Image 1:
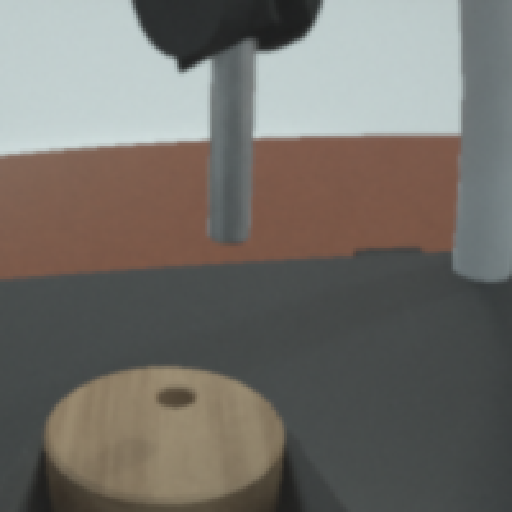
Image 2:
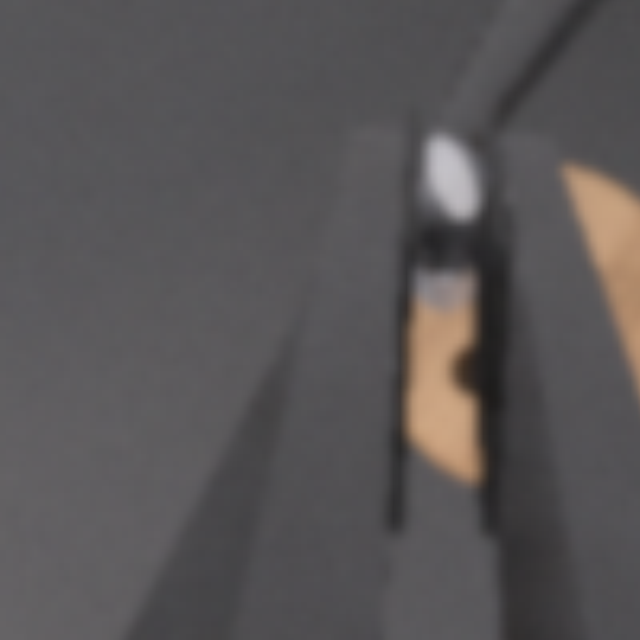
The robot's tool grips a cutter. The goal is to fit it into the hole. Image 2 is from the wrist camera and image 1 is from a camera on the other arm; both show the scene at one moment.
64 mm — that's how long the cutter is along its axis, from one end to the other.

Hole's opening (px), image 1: (175, 396)
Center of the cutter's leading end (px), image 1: (228, 239)
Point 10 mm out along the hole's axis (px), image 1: (176, 340)
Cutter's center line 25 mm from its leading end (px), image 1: (233, 61)
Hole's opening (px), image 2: (478, 369)
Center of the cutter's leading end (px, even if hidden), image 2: (444, 282)
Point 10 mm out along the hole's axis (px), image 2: (481, 362)
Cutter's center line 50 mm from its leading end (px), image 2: (449, 208)
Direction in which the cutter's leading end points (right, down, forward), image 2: [-0.04, 0.18, 0.98]
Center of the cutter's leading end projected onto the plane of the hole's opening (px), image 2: (442, 309)
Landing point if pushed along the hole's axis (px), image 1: (222, 405)

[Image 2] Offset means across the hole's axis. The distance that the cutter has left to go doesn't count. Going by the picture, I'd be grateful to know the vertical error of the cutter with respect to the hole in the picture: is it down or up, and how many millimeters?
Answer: Up, 7 mm
